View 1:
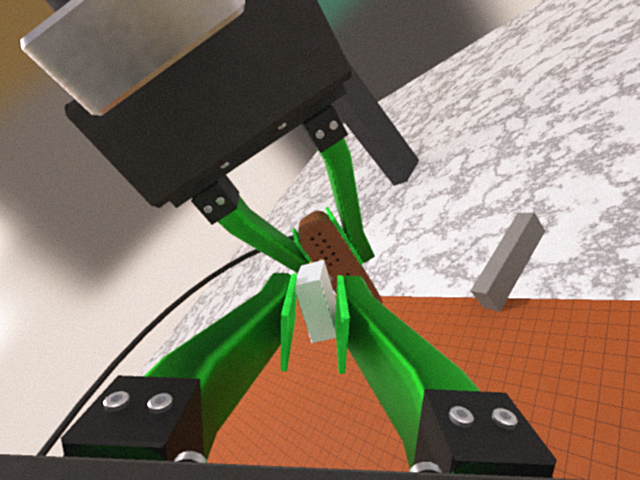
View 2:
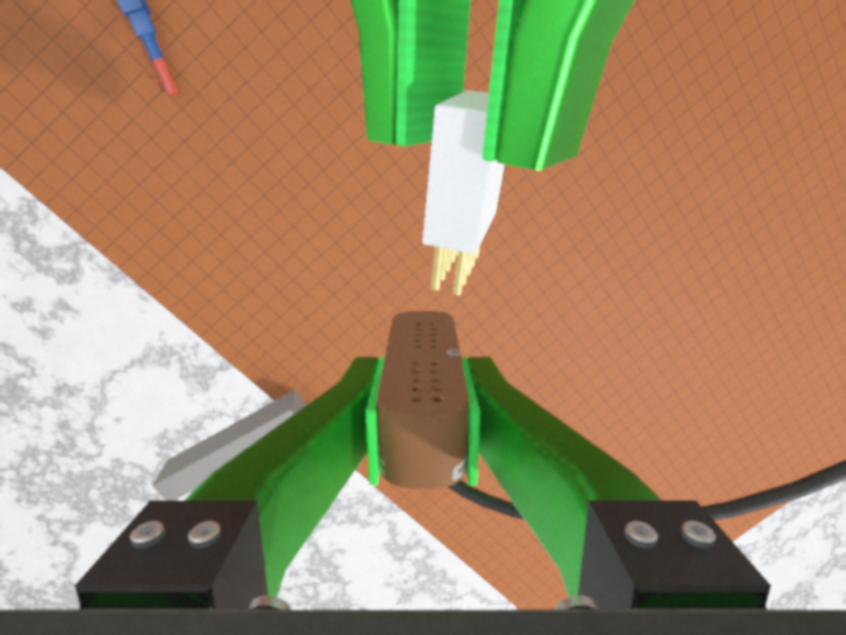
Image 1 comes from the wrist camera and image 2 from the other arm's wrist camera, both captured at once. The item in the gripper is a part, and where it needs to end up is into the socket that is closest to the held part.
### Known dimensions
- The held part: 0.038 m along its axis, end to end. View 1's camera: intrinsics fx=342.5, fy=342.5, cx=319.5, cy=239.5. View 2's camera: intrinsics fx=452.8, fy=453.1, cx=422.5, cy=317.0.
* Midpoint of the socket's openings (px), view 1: [325, 250]
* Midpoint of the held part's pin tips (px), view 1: [322, 280]
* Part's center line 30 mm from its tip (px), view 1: [317, 304]
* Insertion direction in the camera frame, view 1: [-0.13, -0.37, 0.92]
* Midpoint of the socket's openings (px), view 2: [426, 379]
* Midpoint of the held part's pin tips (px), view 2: [456, 271]
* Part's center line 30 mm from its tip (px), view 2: [474, 142]
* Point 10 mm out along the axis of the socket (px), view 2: [426, 344]
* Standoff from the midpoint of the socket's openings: 29 mm
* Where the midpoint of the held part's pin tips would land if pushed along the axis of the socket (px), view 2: [453, 379]
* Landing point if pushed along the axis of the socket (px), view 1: [315, 256]
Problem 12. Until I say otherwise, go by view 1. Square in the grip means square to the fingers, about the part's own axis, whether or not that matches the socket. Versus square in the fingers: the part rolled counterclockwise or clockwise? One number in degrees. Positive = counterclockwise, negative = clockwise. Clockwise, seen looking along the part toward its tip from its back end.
19
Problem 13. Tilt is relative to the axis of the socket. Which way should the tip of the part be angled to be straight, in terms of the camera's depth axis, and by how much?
Toward the camera, 12°
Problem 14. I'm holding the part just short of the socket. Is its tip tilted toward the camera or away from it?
Away from the camera.
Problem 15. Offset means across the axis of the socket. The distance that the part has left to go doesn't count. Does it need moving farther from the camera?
No.
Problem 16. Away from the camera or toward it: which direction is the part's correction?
Toward the camera.
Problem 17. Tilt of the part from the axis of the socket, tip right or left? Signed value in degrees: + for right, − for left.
9
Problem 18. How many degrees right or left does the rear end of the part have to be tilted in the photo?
9° right.
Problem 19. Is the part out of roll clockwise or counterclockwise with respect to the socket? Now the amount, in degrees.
Clockwise, 16 degrees
